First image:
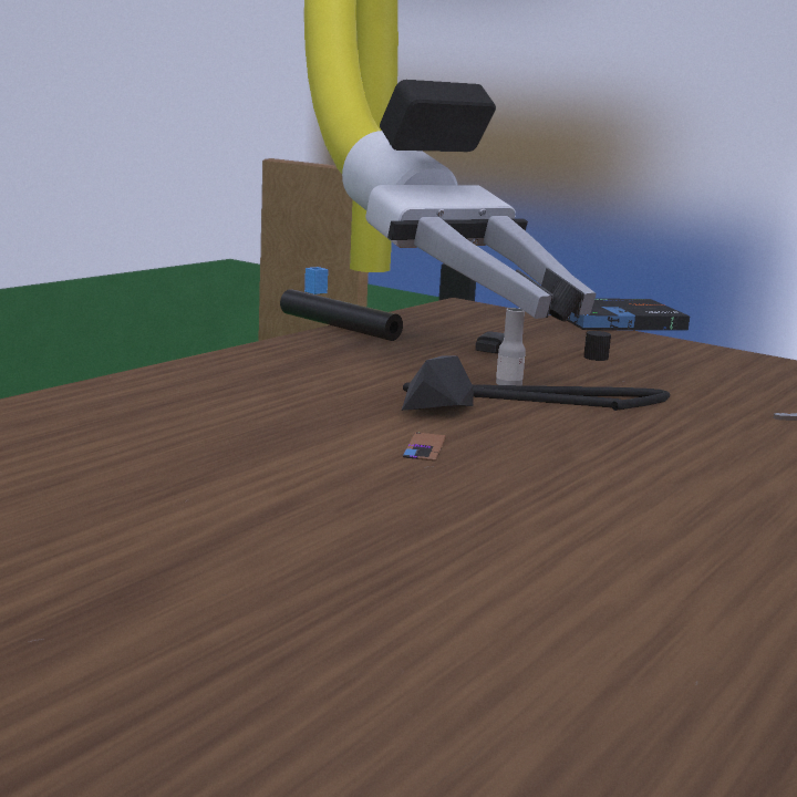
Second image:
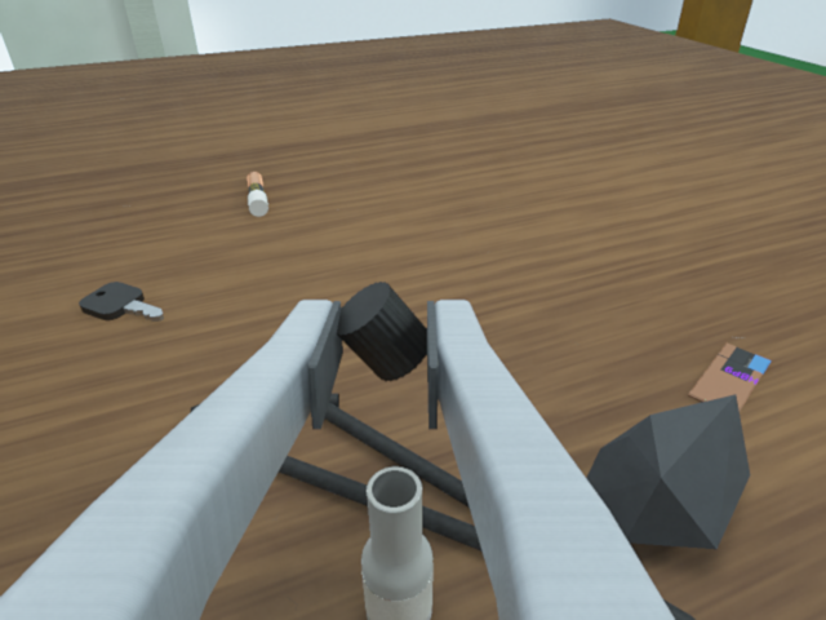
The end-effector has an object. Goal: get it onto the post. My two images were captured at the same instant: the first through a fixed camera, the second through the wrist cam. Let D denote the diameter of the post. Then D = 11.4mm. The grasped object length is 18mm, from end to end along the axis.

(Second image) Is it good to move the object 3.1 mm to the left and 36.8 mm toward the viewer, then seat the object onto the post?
No. Swing the object's back end 35° to the right and 3° toward the viewer, pivoting on its leading end. Then make that move, and slide it straight on.
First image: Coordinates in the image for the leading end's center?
(553, 313)
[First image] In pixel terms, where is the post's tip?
(515, 309)
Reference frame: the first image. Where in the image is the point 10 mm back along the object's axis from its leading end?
(562, 299)
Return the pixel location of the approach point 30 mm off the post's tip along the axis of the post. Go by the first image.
(519, 261)
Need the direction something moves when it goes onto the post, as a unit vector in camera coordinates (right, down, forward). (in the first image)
[-0.06, 0.96, 0.28]
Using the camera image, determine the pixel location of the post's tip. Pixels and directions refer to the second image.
(394, 488)
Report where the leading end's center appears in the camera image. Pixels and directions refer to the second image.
(404, 354)
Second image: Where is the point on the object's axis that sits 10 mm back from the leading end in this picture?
(380, 328)
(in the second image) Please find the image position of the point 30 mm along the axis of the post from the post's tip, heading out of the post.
(389, 380)
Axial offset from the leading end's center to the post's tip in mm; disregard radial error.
5.1 mm
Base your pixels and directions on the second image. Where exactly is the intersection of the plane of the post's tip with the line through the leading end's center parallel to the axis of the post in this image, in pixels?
(404, 369)
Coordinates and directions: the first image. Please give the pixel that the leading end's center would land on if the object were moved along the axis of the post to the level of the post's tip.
(552, 322)
